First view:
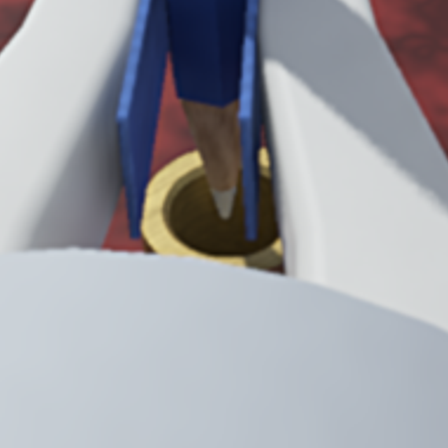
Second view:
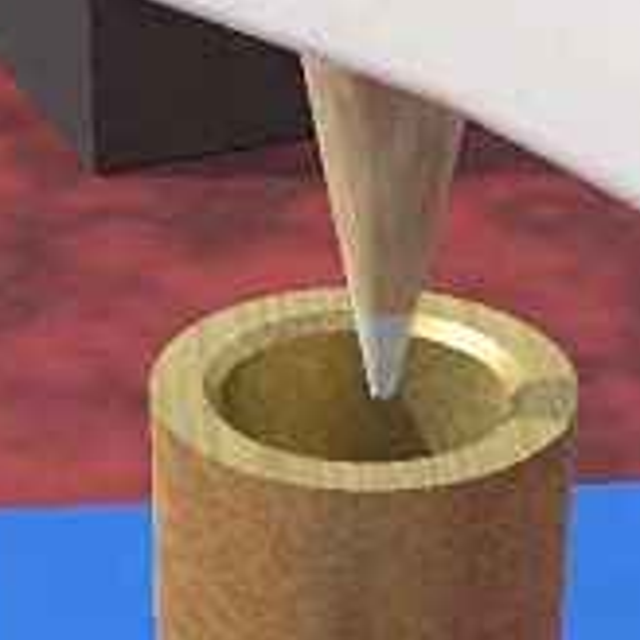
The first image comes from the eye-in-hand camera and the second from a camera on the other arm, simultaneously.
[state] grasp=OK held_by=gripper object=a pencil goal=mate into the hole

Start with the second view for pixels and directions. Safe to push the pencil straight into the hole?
Yes. It's lined up and straight, so guide it straight in.
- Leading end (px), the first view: (225, 214)
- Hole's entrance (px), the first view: (230, 206)
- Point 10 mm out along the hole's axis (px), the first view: (225, 136)
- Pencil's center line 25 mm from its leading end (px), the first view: (212, 29)
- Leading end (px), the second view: (382, 392)
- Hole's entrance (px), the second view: (364, 383)
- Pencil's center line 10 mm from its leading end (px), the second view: (387, 196)
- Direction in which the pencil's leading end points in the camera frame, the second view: [0.00, 0.80, 0.60]
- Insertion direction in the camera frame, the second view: [0.00, 0.80, 0.60]
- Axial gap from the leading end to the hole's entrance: 0 mm
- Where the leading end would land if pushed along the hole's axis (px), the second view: (382, 395)
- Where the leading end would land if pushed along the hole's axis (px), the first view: (225, 215)
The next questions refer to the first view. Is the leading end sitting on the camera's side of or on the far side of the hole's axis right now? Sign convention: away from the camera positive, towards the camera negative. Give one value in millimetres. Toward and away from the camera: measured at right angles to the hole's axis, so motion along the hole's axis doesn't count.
-1
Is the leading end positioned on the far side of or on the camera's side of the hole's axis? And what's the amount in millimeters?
Camera's side, 1 mm
